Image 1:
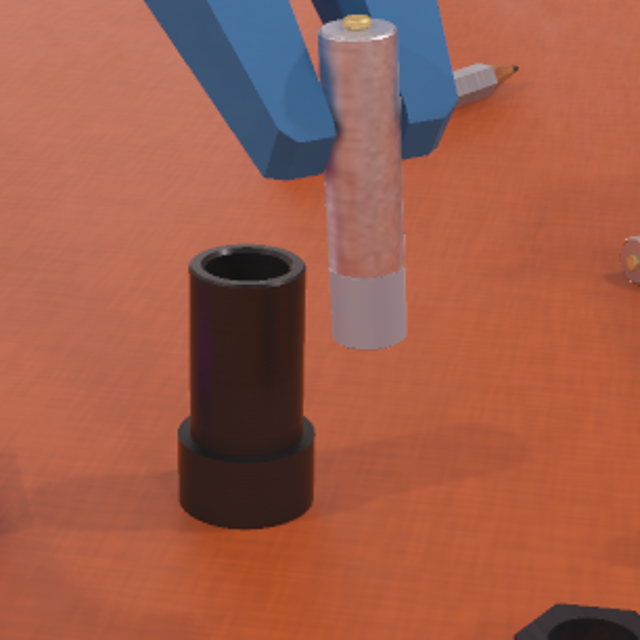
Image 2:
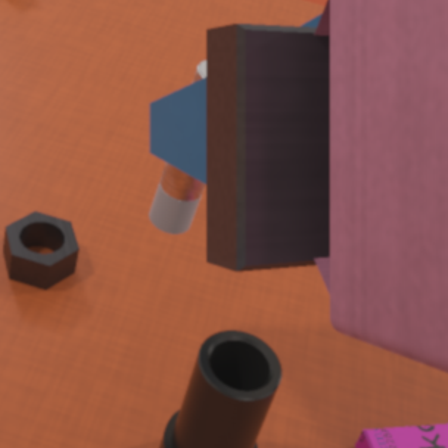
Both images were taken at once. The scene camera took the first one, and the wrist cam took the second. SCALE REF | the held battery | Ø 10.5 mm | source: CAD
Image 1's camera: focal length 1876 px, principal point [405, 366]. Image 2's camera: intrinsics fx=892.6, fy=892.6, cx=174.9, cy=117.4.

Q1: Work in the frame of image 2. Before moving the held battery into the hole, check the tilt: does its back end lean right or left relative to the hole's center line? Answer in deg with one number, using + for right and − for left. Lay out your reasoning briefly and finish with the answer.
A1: Bottom at [169, 220]
10 mm back along its center line: [180, 189]
If it were straight, that would be at [177, 189]
The difference has a component of 2.7 px right
At about 4.22 px/mm, that's 2.7 / 4.22 = 0.6 mm
Its back end leans asin(0.6 / 10) = 3° that way, so its bottom points left
Answer: 3
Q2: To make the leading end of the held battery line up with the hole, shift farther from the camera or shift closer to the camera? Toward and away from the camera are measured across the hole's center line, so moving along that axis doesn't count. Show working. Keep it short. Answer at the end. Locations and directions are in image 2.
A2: Image 2: bottom at [169, 220], hole at [240, 362]
Image 1: bottom at [369, 336], hole at [247, 263]
Let g be the gap along the axis, d the offset away from image 2's camera, and s the offset to the right in image 2
s ≈ -24.8 mm
In image 2 it looks 25.0 mm out along the axis: 0.66 g + 0.75 d + 0.07 s = 25.0
In image 1 it looks -10.0 mm out along the axis: 0.93 g - 0.36 d + 0.08 s = -10.0
Solving: g = 3.9 mm, d = 32.2 mm
Answer: Closer
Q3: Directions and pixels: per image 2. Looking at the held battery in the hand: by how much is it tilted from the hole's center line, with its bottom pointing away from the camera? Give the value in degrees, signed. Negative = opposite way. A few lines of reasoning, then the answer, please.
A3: Bottom at [169, 220]
10 mm back along its center line: [180, 189]
If it were straight, that would be at [177, 189]
The difference has a component of 0.6 px farther from the camera
At about 2.7 px/mm, that's 0.6 / 2.7 = 0.2 mm
Its back end leans asin(0.2 / 10) = 1° that way, so its bottom points closer to the camera
Answer: -1
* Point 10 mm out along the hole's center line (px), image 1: [247, 203]
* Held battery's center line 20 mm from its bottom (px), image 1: [364, 201]
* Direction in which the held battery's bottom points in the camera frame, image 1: [0.03, 0.90, 0.43]
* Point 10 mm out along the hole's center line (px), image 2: [251, 331]
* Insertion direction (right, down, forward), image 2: [-0.19, 0.80, 0.57]
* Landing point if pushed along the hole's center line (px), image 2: [166, 231]
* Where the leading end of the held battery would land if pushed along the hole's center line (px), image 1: [368, 361]
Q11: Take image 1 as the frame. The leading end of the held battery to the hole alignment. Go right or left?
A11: Left
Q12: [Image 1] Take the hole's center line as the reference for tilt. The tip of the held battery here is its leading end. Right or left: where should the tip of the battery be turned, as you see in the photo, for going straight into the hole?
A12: left
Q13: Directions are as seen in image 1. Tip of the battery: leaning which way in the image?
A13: Right
